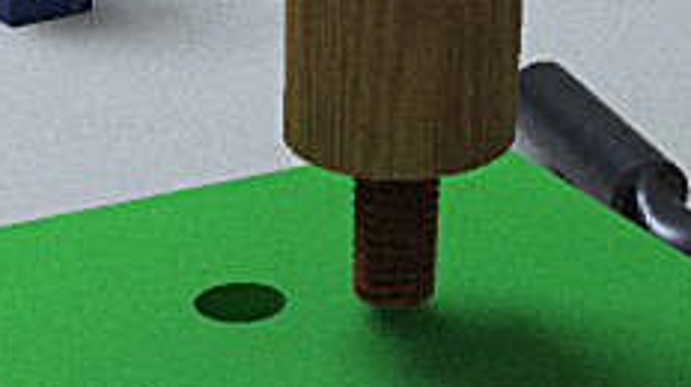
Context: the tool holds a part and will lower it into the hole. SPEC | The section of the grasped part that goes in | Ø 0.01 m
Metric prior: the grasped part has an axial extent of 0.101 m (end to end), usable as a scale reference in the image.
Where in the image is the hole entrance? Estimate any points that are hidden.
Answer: (240, 302)

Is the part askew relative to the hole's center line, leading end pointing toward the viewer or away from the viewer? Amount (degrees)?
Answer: 2 degrees away

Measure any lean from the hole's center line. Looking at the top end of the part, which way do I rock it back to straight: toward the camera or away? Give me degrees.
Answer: Away from the camera, 2°

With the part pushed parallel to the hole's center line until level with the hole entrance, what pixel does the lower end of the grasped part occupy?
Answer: (392, 312)

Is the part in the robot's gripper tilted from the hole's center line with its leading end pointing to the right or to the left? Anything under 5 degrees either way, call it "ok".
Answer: ok

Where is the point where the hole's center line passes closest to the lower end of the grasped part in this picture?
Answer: (239, 280)

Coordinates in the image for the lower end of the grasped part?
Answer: (393, 290)

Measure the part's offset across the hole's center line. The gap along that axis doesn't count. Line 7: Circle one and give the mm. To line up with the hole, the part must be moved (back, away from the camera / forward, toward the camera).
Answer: Back, away from the camera, 3.4 mm

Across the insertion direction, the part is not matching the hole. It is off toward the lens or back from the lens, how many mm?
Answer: Toward the lens, 3.4 mm.

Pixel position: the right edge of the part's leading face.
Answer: (434, 290)

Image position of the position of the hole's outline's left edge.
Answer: (194, 303)

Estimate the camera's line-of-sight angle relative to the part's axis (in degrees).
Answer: 62

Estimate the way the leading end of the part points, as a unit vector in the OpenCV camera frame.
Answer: [0.04, 0.81, 0.59]
